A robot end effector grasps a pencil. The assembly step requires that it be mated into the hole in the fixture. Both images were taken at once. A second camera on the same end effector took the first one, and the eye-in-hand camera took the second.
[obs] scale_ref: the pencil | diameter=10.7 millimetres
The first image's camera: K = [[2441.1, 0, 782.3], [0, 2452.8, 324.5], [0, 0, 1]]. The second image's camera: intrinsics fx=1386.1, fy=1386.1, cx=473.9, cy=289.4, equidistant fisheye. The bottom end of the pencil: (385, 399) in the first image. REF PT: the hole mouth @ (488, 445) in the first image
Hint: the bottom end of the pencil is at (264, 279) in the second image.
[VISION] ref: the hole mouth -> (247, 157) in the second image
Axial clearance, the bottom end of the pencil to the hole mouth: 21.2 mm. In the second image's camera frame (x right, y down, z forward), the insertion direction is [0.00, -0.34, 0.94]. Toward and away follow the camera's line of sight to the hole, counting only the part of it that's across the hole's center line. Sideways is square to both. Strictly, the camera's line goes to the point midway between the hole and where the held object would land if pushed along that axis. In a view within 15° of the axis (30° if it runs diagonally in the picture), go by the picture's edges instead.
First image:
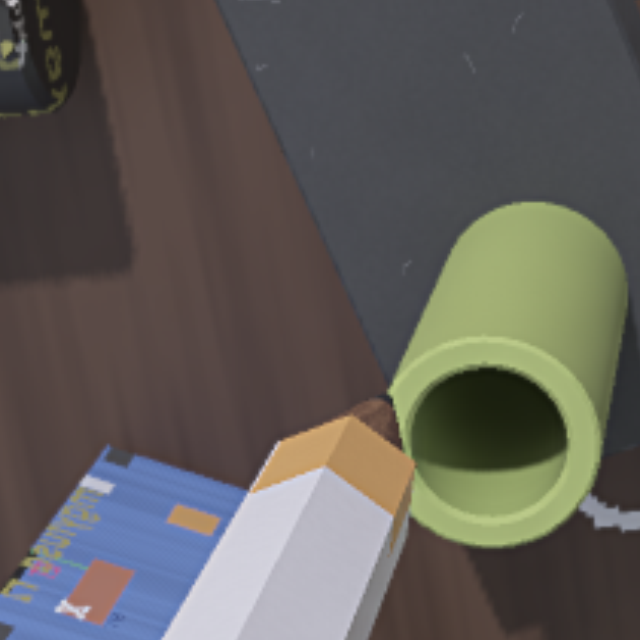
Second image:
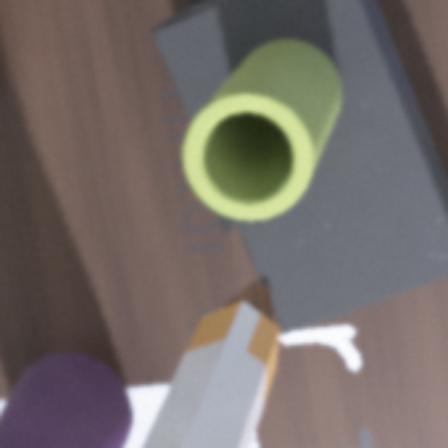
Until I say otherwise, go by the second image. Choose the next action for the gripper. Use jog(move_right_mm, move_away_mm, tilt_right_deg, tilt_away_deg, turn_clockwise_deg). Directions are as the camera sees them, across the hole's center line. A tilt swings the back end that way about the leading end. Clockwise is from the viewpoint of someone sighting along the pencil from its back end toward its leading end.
jog(-10.0, -7.4, -1, -2, 0)

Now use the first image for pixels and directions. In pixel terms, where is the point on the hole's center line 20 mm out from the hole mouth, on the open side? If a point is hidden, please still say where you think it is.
(461, 533)

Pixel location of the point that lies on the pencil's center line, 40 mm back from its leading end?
(292, 596)

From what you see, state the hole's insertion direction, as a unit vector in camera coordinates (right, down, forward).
[-0.01, -0.29, 0.96]

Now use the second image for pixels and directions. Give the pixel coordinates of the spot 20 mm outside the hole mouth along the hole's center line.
(223, 194)

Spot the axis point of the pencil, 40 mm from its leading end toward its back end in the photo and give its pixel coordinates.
(210, 415)

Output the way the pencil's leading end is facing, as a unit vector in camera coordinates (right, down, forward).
[0.01, -0.37, 0.93]

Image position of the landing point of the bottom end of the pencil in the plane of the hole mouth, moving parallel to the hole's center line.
(285, 231)

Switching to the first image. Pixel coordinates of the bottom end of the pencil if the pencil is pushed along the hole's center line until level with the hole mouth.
(422, 317)

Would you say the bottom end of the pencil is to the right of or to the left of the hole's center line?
Left
